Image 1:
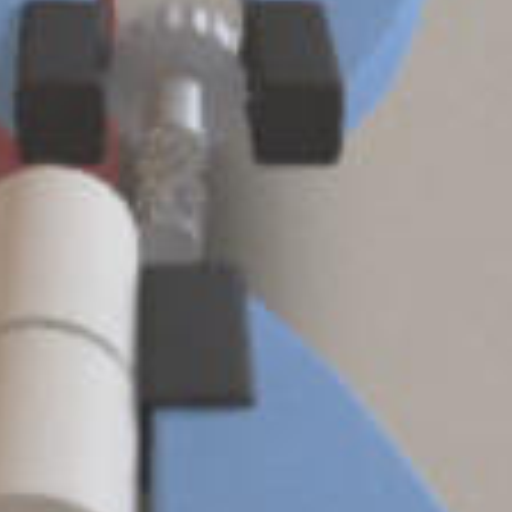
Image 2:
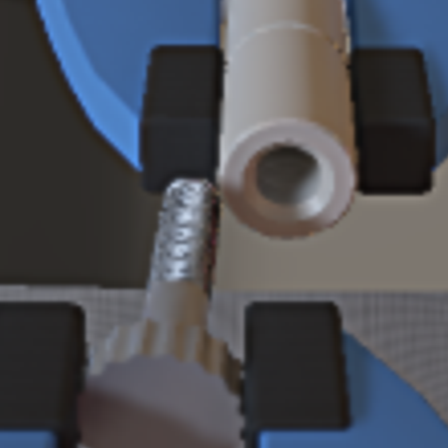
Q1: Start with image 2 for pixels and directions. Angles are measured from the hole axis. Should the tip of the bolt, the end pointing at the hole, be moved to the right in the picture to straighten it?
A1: No

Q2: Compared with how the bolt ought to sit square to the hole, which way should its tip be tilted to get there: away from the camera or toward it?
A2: Away from the camera

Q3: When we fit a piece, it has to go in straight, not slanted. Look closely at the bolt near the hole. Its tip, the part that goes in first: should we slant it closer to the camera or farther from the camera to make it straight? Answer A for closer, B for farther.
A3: B

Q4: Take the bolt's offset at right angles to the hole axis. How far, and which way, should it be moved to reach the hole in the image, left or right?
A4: 9 mm right

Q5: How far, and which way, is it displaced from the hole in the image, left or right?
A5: 9 mm left

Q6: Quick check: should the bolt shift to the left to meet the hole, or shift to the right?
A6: It should shift to the right.

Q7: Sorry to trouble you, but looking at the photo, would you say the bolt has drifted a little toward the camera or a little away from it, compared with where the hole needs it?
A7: away

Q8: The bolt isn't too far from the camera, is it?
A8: Yes, it is.
